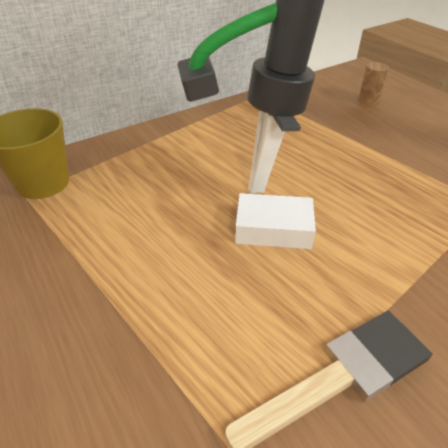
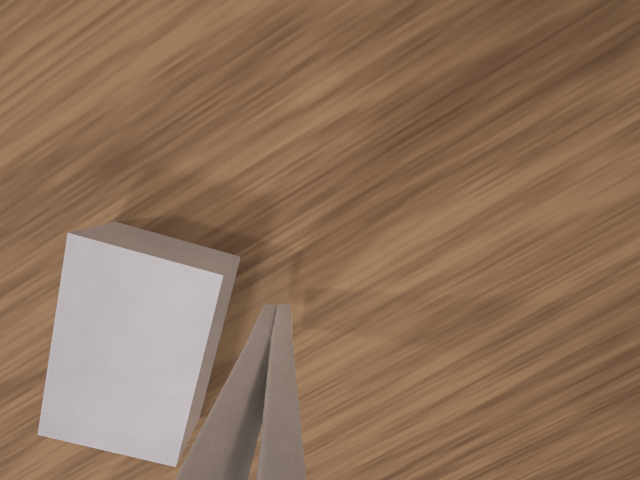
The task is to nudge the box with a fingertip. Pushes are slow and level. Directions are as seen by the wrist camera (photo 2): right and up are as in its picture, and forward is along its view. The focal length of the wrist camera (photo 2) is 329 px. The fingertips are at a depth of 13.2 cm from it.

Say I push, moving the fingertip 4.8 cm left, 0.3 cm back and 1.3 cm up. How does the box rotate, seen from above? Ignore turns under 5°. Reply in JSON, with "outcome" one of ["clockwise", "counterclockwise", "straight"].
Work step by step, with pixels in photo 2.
The push goes from (278, 324) to (153, 291).
In photo 2, it goes mostly left.
The center of mass is at (144, 340).
The push's line passes above the center of mass.
Pushing left, above the center of mass, turns it counterclockwise.
Answer: {"outcome": "counterclockwise"}
